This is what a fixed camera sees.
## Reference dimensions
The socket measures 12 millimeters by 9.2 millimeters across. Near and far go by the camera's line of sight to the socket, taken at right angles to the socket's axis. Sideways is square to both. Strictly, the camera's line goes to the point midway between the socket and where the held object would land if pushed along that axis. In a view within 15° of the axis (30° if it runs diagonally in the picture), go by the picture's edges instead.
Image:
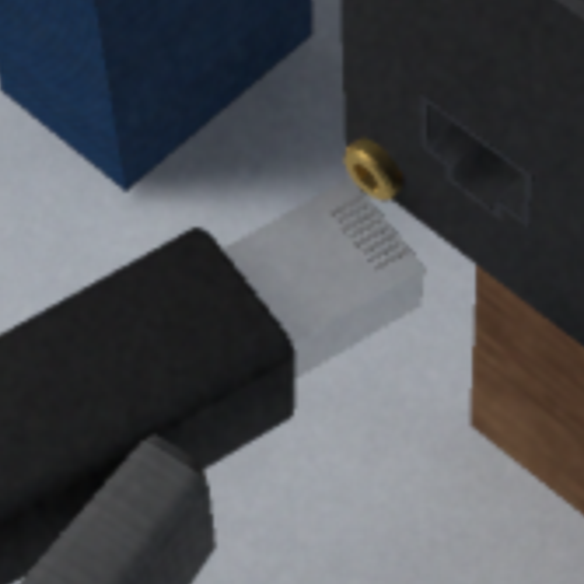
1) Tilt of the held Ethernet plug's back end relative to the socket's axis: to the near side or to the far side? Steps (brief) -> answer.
If it were straight, the held Ethernet plug would be seen about 67° from end-on
It's seen about 71° from end-on
Its back end leans 71 - 67 = 4° to the far side, so its tip points to the near side
Answer: Far side
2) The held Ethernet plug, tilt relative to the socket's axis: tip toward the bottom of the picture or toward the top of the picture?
Down
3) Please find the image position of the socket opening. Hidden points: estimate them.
(475, 160)
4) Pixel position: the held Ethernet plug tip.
(388, 240)
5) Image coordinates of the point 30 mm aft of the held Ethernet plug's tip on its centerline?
(103, 403)
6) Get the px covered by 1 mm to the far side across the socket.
4.7
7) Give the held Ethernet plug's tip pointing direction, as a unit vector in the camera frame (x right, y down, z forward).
[0.81, -0.46, 0.37]
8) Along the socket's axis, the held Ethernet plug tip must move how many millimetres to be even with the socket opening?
11.4 mm
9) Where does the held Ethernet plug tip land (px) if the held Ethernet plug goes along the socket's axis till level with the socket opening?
(471, 164)
